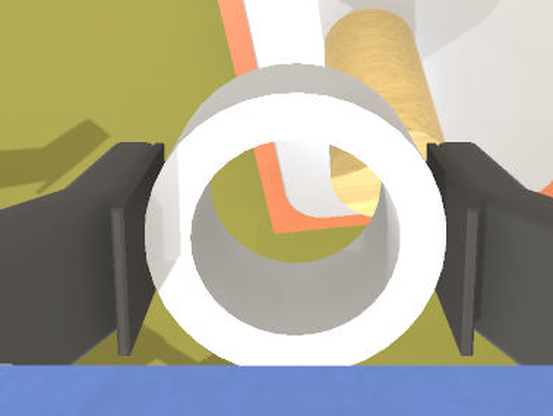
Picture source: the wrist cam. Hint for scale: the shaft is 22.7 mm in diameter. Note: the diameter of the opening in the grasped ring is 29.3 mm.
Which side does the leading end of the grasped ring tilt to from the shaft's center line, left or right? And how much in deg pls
3° left
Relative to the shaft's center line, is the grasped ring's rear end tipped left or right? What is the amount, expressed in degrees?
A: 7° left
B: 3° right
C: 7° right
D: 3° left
B
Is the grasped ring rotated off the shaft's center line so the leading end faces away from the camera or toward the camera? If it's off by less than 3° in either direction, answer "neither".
away
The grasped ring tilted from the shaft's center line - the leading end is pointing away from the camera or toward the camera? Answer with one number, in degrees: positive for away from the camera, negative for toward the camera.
+21
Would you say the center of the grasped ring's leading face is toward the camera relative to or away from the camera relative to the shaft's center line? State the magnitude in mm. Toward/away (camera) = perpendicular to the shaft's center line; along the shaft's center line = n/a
8 mm toward
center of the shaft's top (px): [391, 175]
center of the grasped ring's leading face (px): [295, 183]
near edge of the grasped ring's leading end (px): [281, 63]
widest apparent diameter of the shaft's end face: 121 px
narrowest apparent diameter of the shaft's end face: 90 px
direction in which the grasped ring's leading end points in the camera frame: [0.00, -0.17, 0.99]
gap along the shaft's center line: 9 mm
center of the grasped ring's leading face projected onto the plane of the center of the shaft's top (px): [295, 149]
